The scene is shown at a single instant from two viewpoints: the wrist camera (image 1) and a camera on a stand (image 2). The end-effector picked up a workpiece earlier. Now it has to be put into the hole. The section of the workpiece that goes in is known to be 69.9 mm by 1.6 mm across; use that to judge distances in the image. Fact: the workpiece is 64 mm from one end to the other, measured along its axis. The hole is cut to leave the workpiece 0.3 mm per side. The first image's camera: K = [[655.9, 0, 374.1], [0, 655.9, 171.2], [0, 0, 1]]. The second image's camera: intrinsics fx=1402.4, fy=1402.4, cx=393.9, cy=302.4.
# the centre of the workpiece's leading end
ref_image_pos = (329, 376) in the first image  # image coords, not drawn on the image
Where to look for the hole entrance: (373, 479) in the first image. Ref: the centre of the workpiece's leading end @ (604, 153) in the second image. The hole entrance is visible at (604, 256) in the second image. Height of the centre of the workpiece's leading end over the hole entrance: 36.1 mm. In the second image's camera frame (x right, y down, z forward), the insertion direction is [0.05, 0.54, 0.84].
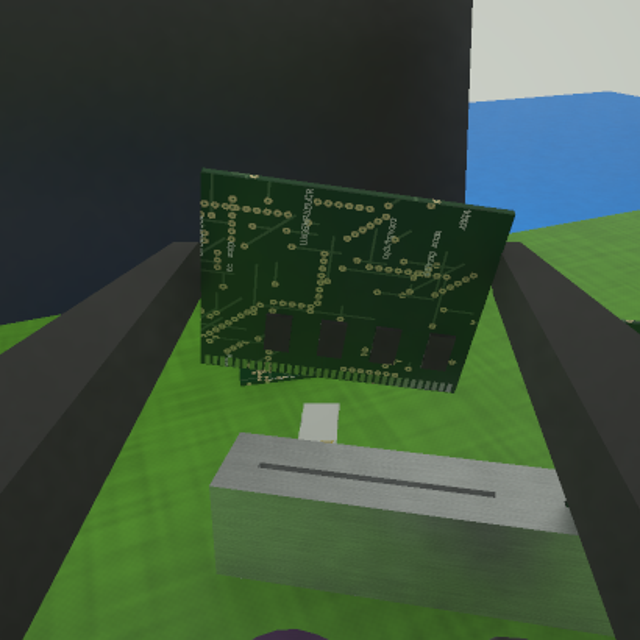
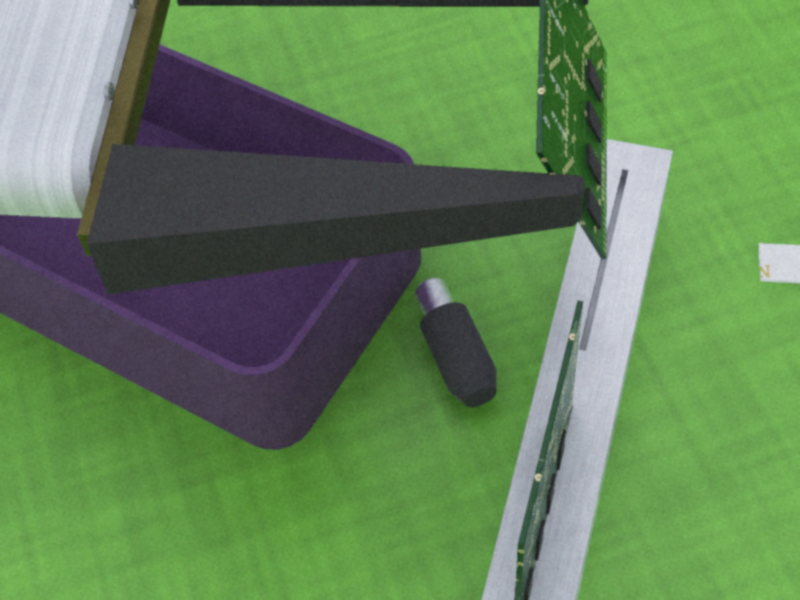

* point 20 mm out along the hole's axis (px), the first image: (373, 420)
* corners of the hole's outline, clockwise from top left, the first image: (262, 462), (492, 491), (492, 497), (259, 467)
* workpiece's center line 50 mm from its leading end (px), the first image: (352, 237)
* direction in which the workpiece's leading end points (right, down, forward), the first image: [-0.15, 0.82, 0.56]
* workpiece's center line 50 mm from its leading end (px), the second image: (556, 63)
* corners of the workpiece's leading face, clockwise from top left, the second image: (602, 58), (607, 57), (606, 254), (601, 255)
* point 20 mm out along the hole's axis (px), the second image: (609, 218)
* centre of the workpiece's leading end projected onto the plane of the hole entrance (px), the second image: (596, 224)
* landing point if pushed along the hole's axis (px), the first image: (331, 486)

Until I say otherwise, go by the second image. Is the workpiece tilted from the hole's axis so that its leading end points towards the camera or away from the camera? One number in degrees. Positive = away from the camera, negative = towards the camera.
11

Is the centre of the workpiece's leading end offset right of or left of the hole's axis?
left

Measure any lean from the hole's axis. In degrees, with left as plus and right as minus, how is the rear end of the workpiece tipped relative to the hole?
+18°

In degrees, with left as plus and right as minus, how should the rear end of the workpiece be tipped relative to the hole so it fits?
-18°

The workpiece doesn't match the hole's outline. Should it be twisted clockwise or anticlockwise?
clockwise

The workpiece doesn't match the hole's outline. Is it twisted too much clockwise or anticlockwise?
anticlockwise

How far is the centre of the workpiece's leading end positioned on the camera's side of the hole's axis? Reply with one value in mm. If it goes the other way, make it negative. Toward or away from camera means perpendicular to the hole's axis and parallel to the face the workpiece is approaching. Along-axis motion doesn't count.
-12
